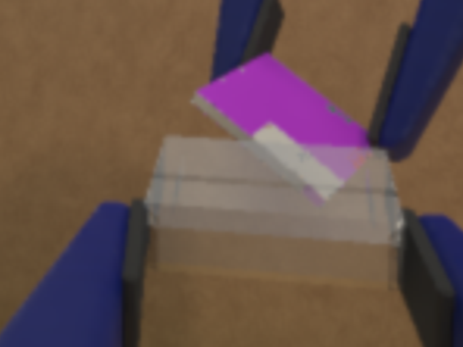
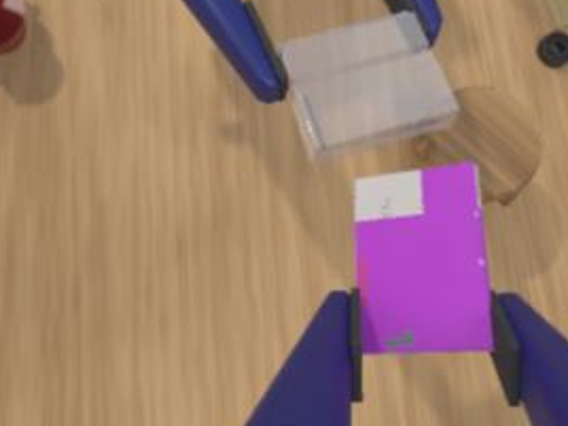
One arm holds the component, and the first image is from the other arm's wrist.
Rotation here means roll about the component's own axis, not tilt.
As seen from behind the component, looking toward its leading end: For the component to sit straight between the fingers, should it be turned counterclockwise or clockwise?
Clockwise
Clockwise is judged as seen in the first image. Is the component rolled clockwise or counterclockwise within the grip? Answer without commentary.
Clockwise
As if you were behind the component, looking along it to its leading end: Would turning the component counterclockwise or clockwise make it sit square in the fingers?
Clockwise
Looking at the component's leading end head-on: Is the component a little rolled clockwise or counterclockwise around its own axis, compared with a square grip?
Clockwise
